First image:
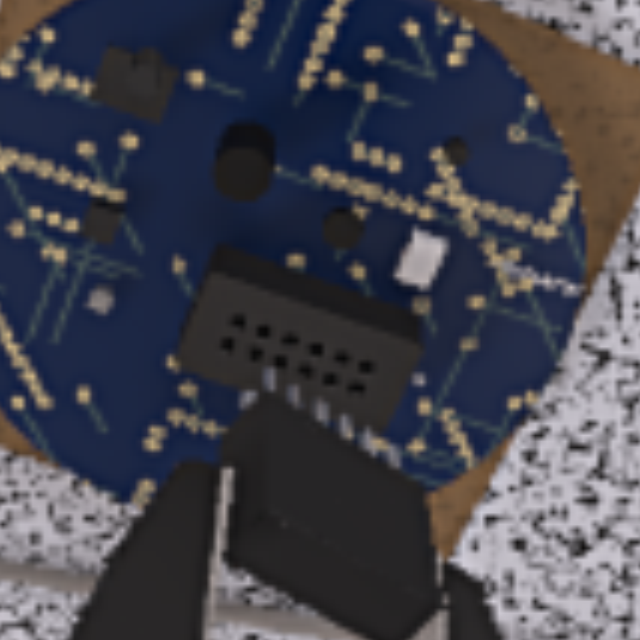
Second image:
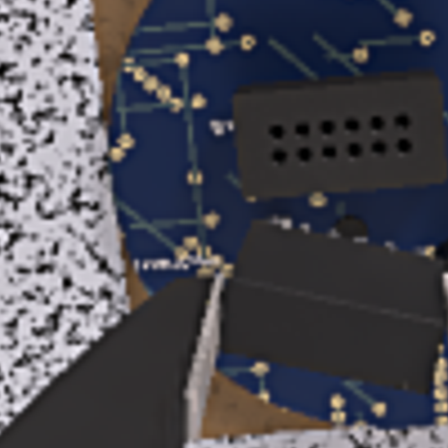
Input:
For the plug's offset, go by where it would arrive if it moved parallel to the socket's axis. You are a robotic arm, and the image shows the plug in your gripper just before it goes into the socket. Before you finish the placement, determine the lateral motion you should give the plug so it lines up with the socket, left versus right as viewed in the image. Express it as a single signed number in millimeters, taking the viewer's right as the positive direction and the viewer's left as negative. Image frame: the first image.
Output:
-3.2 mm
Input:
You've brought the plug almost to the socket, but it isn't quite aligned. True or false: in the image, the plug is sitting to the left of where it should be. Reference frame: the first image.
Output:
False
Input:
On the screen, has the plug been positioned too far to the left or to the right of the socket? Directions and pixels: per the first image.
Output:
It has been positioned too far to the right.
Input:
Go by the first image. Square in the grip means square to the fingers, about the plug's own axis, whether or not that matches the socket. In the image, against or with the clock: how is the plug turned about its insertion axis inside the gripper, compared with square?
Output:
with the clock
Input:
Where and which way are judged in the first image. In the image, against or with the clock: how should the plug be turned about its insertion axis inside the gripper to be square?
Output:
against the clock
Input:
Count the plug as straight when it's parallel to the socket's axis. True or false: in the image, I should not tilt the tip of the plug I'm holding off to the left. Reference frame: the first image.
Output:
True
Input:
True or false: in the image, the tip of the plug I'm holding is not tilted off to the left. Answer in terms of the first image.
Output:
False
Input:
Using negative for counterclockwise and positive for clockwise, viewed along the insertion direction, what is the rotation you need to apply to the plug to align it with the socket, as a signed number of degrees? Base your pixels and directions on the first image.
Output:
-17°
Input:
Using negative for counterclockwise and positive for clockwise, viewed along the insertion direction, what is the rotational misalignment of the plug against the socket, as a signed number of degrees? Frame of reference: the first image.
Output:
+17°
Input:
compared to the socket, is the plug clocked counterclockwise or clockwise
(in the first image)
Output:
clockwise
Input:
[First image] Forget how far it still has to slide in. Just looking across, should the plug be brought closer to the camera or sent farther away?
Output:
farther away
